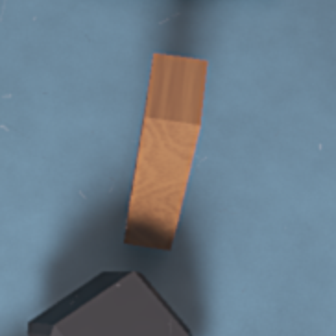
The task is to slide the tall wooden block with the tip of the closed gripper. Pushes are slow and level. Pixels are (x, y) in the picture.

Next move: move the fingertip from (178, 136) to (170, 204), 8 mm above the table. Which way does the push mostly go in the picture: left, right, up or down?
down

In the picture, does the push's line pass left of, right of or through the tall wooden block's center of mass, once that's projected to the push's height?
Right of it

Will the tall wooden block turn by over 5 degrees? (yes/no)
yes
